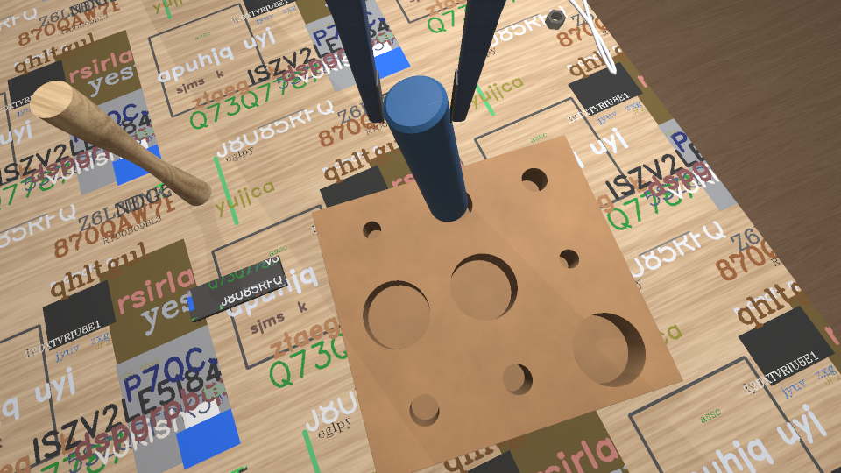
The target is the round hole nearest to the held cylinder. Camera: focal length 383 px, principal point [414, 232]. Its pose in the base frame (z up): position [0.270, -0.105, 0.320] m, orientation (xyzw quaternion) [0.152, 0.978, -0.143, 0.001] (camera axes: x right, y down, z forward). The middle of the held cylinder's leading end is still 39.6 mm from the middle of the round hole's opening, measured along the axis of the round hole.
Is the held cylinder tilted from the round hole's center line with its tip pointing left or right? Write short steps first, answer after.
Tip at [448, 204]
50 mm back along its center line: [438, 174]
If it were straight, that would be at [452, 174]
The difference has a component of 13.5 px left
At about 1.74 px/mm, that's 13.5 / 1.74 = 7.8 mm
Its back end leans asin(7.8 / 50) = 9° that way, so its tip points right
=> right
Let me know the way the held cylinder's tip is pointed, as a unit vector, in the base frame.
[-0.15, 0.05, -0.99]
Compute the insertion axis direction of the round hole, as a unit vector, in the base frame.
[0.00, 0.00, -1.00]
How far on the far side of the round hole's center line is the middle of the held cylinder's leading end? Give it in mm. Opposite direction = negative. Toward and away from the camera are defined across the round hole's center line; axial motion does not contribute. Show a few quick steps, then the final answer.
Tip at [448, 204], round hole at [453, 204]
Gap along the axis ≈ 39.6 mm
Pushed straight in, it lands at [446, 221]
Its miss has a component of 17.9 px toward the camera
Scale that way ≈ 1.18 px/mm
Offset = 17.9 / 1.18 = 15.2 mm
=> -15.2
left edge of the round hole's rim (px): [435, 202]
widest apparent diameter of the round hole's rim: 37 px
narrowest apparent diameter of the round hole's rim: 34 px
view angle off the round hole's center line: 21°
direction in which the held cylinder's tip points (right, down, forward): [0.20, 0.28, 0.94]
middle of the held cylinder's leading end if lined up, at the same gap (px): [456, 185]
